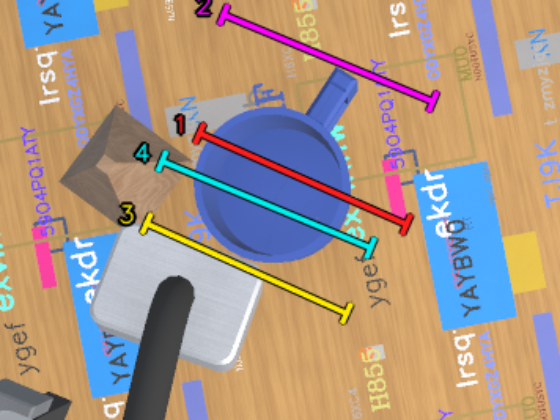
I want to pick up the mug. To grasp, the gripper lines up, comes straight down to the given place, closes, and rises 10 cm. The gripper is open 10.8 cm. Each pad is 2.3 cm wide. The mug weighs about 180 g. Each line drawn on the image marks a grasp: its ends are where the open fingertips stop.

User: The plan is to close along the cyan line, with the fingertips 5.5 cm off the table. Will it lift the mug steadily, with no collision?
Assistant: Yes.
